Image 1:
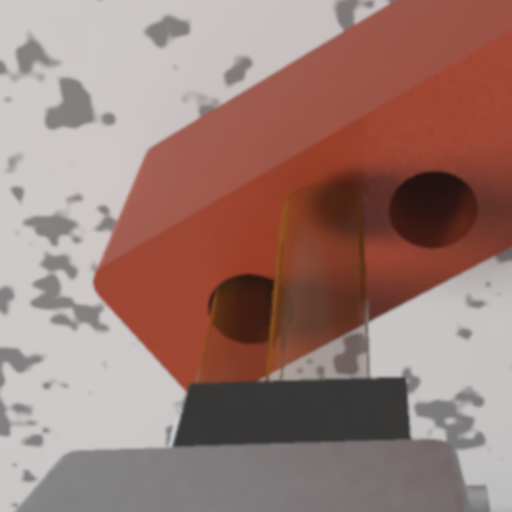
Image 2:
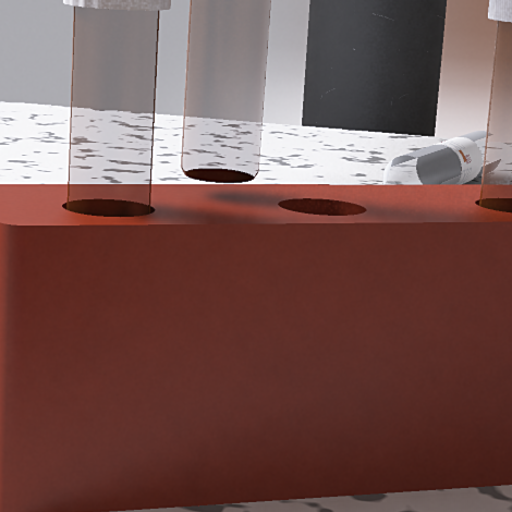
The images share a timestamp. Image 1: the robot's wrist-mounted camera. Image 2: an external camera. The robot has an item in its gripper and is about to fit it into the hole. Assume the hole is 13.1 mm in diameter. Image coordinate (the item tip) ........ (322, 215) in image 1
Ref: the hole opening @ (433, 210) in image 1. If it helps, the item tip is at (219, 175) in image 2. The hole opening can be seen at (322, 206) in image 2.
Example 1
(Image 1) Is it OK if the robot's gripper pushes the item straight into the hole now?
No. Swing the item's rear end 2 degrees to the near side, pivoting on its tip. Shift the item 16.0 mm right and 1.6 mm to the far side. Then push it straight in.
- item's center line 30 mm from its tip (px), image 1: (319, 351)
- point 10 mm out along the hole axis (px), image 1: (438, 246)
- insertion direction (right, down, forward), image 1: [-0.03, -0.45, 0.89]
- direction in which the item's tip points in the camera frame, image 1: [-0.04, -0.48, 0.88]
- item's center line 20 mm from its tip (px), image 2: (227, 41)
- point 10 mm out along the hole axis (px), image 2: (327, 139)
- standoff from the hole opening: 3.0 mm
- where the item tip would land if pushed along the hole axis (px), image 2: (218, 195)
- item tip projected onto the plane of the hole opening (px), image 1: (323, 205)
